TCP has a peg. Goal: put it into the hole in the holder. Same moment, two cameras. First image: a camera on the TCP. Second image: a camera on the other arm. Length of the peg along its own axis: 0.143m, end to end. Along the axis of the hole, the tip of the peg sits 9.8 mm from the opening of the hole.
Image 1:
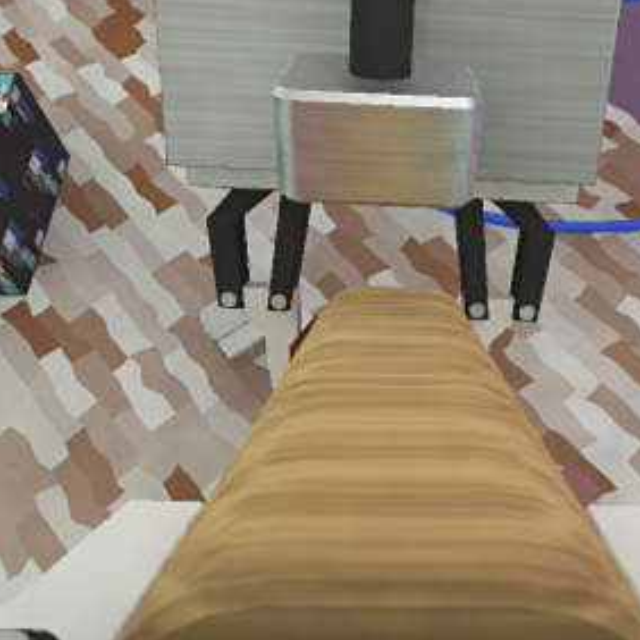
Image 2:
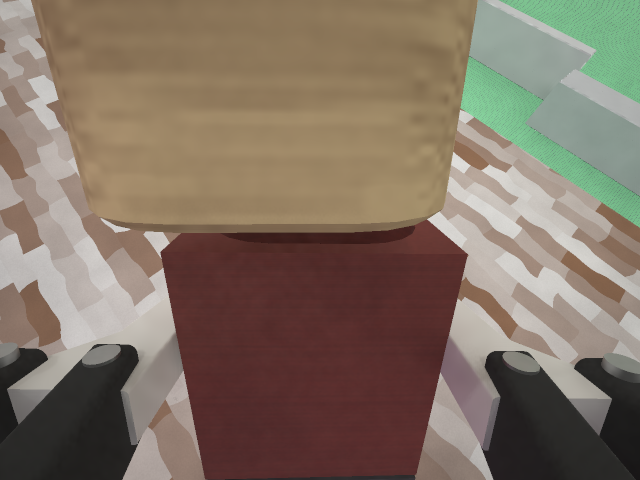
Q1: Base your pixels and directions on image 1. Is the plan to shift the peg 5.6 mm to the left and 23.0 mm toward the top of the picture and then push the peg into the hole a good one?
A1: Not yet. That move goes the wrong way. Move the peg 5.6 mm to the left and 23.0 mm toward the bottom of the picture. Then push it straight in.
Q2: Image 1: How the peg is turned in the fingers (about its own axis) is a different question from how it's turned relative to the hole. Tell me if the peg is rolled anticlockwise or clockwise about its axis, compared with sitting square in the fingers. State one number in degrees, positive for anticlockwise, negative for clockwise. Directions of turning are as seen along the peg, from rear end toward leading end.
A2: 0
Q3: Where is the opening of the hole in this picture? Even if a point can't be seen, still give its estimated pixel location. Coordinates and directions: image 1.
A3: (374, 403)
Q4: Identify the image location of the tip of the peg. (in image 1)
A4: (392, 332)
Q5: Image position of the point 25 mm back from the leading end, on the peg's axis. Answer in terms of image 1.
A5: (392, 352)
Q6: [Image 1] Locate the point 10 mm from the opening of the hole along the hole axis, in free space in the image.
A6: (372, 413)
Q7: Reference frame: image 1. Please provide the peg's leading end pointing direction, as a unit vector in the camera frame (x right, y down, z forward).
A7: [-0.01, -0.28, 0.96]
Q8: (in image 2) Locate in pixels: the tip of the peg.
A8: (277, 203)
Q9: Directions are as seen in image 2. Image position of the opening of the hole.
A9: (315, 219)
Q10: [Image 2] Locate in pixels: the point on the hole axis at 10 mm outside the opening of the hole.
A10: (316, 172)
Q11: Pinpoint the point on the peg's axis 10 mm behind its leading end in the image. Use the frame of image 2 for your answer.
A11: (273, 117)
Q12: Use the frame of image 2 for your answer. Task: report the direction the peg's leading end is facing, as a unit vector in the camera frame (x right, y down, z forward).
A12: [-0.01, 0.93, 0.36]
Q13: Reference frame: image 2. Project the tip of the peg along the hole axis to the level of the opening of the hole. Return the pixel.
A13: (279, 271)
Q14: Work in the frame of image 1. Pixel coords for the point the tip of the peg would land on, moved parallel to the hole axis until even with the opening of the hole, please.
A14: (393, 326)
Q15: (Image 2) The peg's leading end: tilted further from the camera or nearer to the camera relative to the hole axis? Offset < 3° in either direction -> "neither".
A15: neither
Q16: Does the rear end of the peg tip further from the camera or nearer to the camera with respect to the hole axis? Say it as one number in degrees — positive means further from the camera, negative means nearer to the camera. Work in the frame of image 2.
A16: 1
